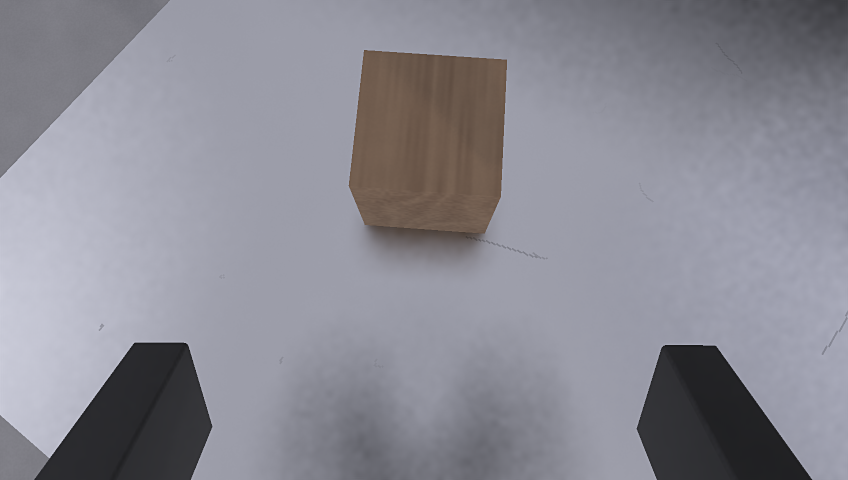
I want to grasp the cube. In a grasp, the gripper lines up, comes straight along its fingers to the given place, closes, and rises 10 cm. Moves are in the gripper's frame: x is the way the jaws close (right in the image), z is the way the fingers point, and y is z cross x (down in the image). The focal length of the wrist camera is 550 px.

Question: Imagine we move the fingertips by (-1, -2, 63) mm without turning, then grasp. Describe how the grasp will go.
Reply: The fingers miss it, and close on air.

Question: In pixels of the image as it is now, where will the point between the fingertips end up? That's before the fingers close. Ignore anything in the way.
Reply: (420, 212)

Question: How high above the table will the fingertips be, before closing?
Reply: 49 mm

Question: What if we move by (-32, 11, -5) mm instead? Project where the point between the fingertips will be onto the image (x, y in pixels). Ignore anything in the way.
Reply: (250, 455)

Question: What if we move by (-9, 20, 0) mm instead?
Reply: (377, 460)

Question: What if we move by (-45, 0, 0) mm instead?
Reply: (173, 388)

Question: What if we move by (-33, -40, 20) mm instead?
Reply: (238, 136)

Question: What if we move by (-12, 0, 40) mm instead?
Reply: (377, 263)

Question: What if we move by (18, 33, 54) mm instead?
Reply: (486, 328)
